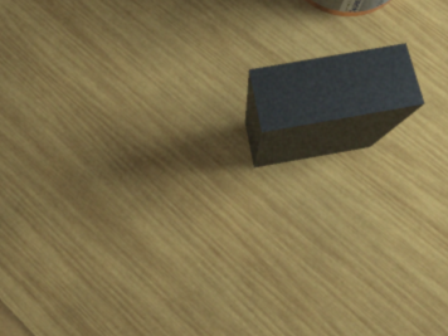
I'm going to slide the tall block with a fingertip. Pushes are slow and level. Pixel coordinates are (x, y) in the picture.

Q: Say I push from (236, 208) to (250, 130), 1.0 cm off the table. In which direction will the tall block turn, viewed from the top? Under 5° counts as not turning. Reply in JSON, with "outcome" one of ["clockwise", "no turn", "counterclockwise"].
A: {"outcome": "clockwise"}
